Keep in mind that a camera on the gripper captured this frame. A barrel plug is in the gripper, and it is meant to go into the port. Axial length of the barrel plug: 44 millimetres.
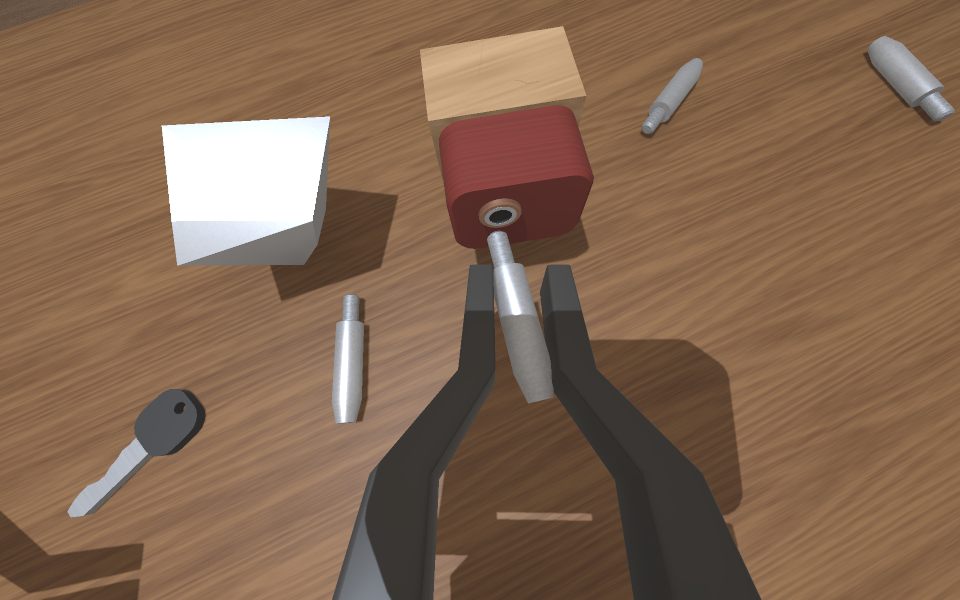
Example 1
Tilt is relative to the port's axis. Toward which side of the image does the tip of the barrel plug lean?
Left
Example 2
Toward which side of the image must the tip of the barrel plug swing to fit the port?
Right
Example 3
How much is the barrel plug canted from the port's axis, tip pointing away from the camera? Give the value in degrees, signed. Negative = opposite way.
-3
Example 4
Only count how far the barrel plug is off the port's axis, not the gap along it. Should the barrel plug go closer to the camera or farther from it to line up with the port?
Closer
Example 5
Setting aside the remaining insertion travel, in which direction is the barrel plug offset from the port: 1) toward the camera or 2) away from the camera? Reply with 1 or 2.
2
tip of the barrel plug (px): (496, 234)
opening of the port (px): (500, 216)
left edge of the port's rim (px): (489, 219)
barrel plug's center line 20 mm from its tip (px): (514, 303)
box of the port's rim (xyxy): [489, 209, 512, 223]
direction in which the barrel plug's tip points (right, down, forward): [-0.22, -0.93, 0.31]
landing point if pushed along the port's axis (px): (494, 224)
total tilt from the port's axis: 5 degrees
